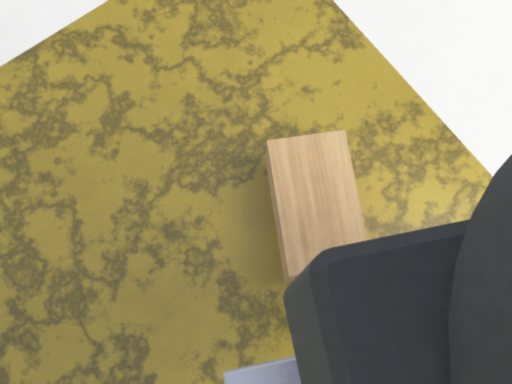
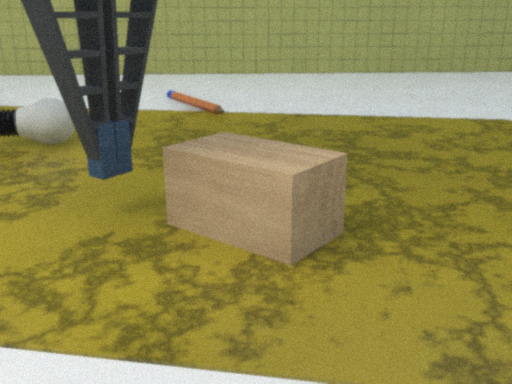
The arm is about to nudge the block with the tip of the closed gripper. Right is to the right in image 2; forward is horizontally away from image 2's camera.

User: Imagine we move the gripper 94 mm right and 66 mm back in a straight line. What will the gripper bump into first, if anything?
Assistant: The block
